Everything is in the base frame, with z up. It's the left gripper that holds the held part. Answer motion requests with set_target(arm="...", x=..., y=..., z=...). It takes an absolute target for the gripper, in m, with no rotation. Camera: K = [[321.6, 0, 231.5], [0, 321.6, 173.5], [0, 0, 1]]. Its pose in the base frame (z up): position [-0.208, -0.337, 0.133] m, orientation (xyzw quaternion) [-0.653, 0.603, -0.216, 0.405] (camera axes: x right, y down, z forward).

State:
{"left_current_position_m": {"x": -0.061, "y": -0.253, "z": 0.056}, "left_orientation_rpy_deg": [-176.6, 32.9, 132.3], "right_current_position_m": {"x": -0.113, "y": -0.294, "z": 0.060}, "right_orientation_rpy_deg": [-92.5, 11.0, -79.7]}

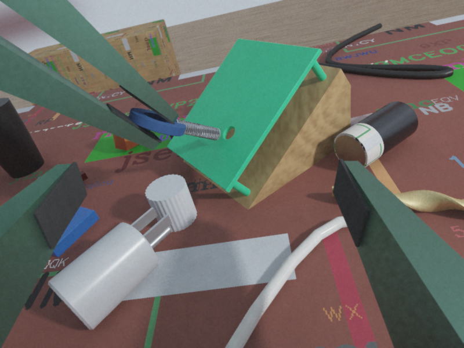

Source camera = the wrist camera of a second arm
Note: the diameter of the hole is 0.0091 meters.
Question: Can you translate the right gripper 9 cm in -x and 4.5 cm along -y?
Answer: set_target(arm="right", x=-0.203, y=-0.339, z=0.060)

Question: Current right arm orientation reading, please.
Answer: [-92.5, 11.0, -79.7]
